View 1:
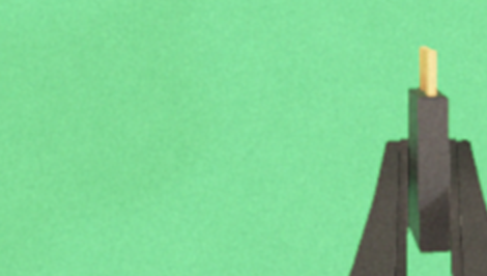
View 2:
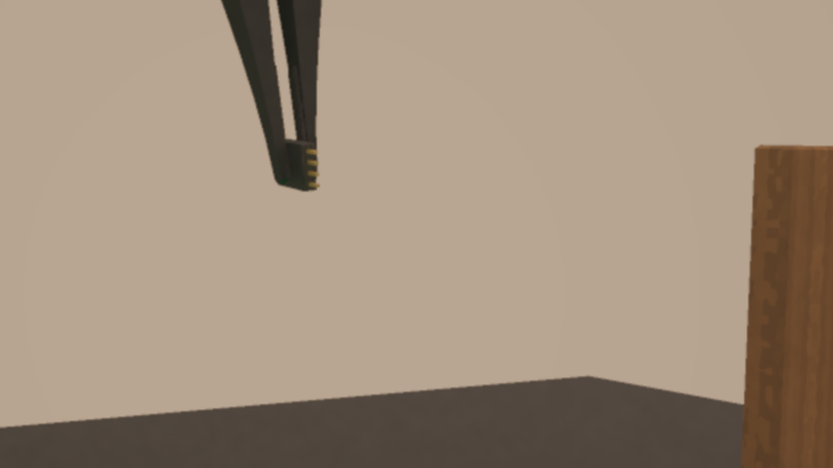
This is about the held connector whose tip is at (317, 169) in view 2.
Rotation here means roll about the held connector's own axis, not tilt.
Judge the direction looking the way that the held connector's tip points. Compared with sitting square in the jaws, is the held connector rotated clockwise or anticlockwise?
clockwise
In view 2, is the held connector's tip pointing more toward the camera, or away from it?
toward
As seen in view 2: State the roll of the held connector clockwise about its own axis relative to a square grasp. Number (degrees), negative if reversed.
-6.6
